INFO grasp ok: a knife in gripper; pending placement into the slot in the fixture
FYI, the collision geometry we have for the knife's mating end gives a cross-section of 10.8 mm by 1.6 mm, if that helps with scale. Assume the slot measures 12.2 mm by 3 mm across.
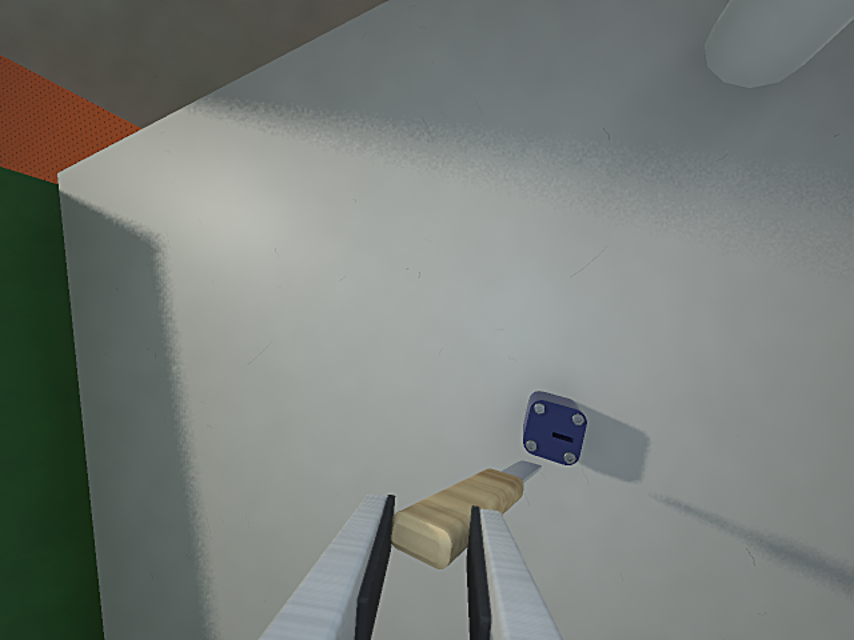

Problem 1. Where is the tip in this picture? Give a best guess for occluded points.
[532, 463]

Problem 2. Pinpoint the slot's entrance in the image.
[562, 437]

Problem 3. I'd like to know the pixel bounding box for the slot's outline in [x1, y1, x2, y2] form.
[551, 431, 573, 443]

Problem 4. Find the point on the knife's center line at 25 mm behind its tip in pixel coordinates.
[520, 471]

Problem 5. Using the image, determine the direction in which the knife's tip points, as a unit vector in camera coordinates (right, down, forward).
[0.48, 0.24, 0.84]

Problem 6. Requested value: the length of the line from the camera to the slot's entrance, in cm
24.3 cm

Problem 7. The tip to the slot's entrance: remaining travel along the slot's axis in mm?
Hard to tell from this far: probably 22 to 47 mm. A closer look would help.

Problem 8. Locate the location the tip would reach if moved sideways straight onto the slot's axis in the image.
[569, 454]

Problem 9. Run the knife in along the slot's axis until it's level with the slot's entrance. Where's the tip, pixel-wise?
[530, 445]

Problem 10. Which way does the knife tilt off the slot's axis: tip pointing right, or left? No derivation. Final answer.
Right

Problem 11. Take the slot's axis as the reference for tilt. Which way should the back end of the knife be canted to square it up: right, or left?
It should be canted right.

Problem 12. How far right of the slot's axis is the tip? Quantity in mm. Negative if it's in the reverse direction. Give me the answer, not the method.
-19.6

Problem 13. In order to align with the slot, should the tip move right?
Yes

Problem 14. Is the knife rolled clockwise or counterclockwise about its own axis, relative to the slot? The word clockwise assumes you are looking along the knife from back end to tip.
Counterclockwise

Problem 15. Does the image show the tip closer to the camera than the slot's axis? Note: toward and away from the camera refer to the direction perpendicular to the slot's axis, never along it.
No

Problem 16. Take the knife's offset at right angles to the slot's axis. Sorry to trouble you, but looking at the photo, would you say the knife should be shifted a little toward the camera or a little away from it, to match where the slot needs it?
toward

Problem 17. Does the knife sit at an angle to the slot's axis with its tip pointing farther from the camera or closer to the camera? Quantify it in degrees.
13° farther
